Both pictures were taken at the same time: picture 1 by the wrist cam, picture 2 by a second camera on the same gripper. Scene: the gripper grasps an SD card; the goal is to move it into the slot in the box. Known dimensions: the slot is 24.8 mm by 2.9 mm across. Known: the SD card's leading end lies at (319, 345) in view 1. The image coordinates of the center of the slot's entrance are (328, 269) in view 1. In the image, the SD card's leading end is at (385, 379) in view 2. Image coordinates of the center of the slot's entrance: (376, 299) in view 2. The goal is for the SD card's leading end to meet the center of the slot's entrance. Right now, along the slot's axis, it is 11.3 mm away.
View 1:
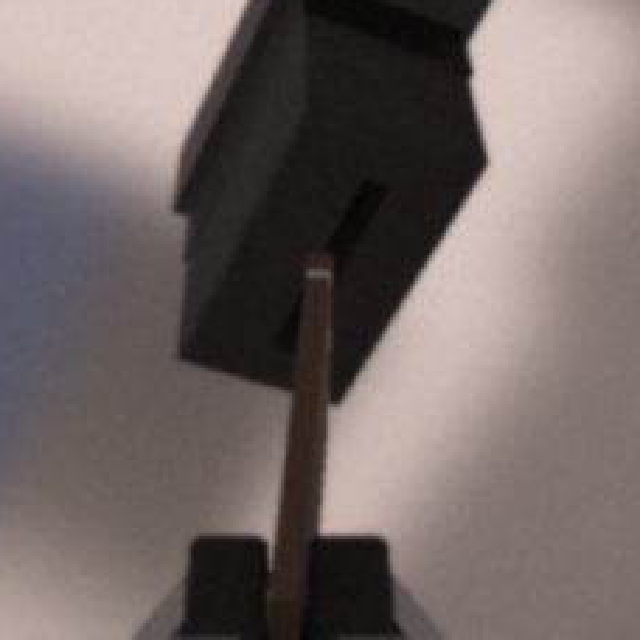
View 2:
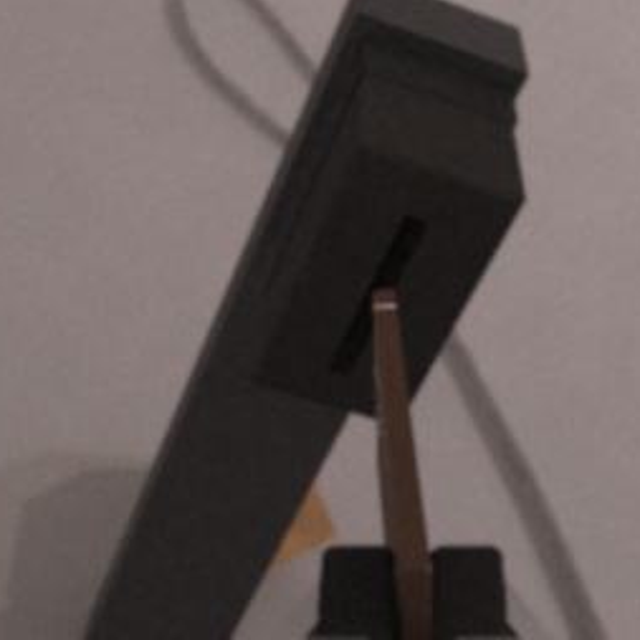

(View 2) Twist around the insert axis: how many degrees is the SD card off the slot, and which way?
22°, counterclockwise
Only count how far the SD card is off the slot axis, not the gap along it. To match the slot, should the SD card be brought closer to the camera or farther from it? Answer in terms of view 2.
Closer
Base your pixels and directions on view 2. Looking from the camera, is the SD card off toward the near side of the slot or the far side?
Far side
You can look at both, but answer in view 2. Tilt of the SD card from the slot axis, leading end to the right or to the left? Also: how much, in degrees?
Left, 6 degrees
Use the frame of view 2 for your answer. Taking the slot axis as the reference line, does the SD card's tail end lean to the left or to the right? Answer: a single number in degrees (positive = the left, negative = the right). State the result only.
-6
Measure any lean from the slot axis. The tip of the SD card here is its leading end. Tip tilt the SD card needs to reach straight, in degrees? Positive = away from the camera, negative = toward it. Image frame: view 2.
-2°
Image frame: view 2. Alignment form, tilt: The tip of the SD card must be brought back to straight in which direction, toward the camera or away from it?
The tip must be brought back 2° toward the camera.
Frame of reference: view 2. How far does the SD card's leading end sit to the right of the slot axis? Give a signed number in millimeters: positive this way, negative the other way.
1.2
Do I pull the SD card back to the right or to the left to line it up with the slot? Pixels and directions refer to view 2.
left
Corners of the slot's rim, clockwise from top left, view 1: (364, 178), (391, 186), (296, 353), (271, 345)
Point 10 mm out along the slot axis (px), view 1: (331, 343)
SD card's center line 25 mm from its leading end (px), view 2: (408, 596)
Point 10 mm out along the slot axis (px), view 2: (373, 363)
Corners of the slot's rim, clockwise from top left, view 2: (405, 214), (429, 222), (350, 377), (327, 370)
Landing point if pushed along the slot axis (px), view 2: (386, 306)
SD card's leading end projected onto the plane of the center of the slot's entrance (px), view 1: (317, 262)
